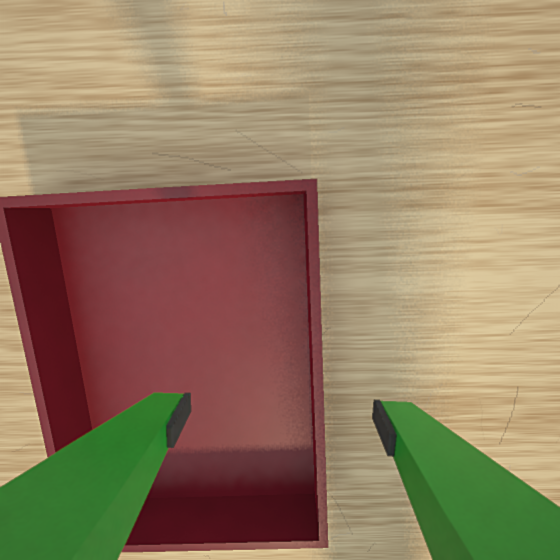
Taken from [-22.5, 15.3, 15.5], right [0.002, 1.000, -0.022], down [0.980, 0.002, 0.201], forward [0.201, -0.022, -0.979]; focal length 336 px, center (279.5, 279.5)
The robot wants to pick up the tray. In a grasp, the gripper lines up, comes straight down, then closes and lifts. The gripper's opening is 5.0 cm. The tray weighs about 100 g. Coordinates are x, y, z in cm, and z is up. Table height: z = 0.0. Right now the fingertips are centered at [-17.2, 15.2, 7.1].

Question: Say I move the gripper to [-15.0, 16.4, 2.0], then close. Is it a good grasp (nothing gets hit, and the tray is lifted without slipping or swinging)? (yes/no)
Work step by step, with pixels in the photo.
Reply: Open fingertips: [256, 383] and [370, 387]
Their height above the table: 2.0 cm
Way in: clear.
The fingers overlap it by 0.9 cm from their tips.
Width at the pads: 0.4 cm
Once gripped, the pads press on it head-on.
Weight: about 100 g
Center of mass: [190, 368], 5.9 cm horizontally from the middle of where it's gripped
The pads can hold that.
Answer: yes
